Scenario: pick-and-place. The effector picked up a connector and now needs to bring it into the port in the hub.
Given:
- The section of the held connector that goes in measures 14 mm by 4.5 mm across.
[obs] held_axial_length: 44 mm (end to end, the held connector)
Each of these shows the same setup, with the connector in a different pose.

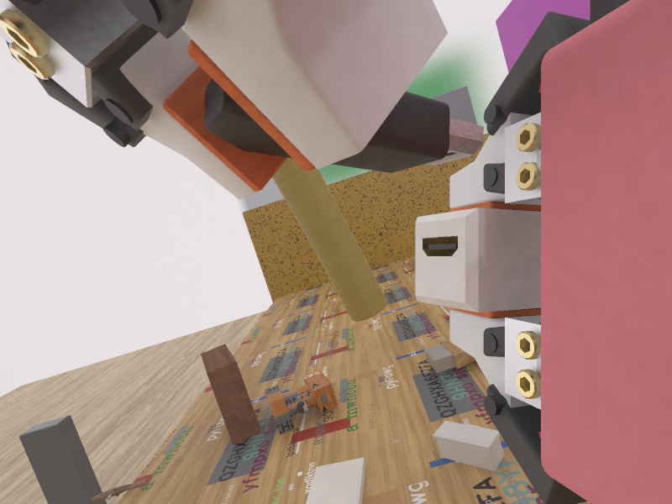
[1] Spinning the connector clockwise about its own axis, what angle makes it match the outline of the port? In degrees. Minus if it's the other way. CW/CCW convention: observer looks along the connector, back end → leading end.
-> 0.0
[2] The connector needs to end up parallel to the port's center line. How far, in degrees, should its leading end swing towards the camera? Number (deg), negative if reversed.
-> 7.0
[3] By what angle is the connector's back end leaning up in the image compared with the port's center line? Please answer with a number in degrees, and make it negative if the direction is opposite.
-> 1.8
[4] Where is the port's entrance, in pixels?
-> (439, 246)
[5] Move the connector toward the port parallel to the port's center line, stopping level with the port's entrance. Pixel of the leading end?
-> (517, 157)
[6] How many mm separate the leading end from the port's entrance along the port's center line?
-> 16.4 mm

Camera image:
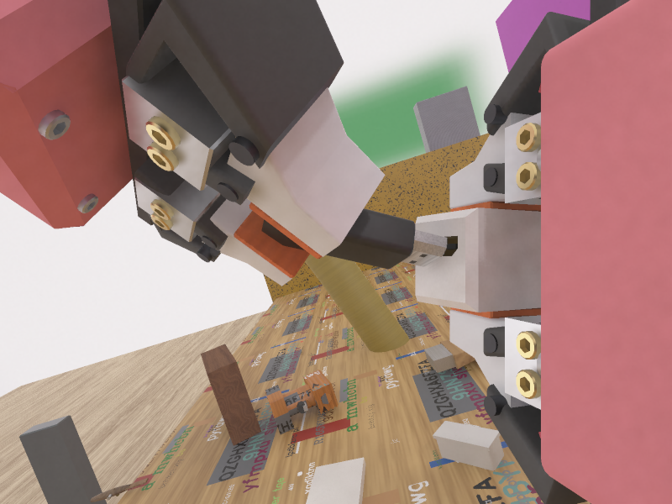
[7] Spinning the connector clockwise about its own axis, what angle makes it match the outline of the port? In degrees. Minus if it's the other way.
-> 15.0
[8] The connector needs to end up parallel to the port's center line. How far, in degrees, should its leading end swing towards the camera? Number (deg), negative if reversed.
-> -12.4
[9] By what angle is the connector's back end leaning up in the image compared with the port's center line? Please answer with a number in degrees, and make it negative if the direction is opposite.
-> 12.3
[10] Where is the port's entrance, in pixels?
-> (439, 246)
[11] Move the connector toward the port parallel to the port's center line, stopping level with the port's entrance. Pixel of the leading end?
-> (439, 254)
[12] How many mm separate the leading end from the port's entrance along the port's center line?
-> 1.6 mm
